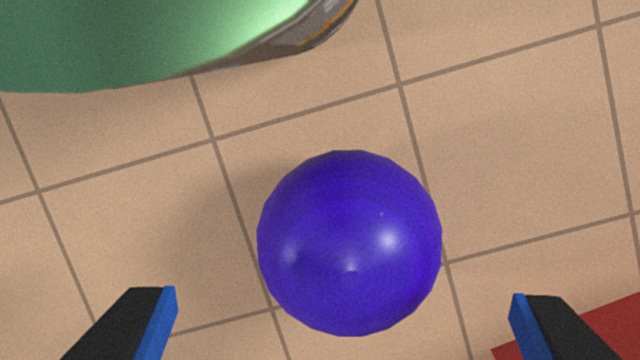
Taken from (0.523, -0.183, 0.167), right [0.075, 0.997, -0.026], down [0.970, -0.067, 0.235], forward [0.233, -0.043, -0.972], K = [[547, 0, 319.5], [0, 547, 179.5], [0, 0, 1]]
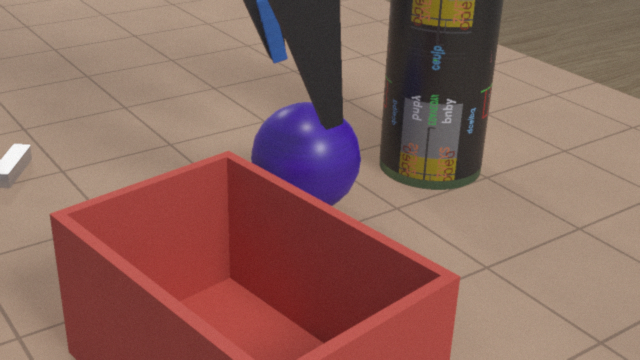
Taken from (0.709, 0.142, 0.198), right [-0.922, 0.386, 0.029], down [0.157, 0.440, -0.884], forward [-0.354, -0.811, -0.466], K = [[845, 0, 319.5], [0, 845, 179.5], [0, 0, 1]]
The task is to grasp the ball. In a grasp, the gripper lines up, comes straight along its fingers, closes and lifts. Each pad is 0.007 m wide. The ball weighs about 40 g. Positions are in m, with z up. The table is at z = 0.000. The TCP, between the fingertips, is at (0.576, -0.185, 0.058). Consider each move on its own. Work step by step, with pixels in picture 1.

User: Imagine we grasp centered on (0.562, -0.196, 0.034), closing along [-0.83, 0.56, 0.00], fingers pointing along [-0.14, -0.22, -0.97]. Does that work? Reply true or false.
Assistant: Open fingertips: (229, 322) and (366, 86)
Their height above the table: 0.034 m
Way in: clear.
The fingers overlap it by 0.015 m from their tips.
They meet a corner or a slope.
That's too steep for friction to hold.
Answer: false

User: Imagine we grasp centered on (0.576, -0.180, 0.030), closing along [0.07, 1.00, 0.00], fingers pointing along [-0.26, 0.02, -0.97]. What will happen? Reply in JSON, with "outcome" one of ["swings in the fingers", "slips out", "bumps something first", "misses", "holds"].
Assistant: Open fingertips: (224, 252) and (495, 253)
Their height above the table: 0.030 m
Way in: clear.
The fingers overlap it by 0.020 m from their tips.
Width at the pads: 0.048 m
Once gripped, the pads press on it about 10° from head-on.
Weight: about 40 g
Center of mass: (348, 241)
The pads can hold that.
Answer: {"outcome": "holds"}
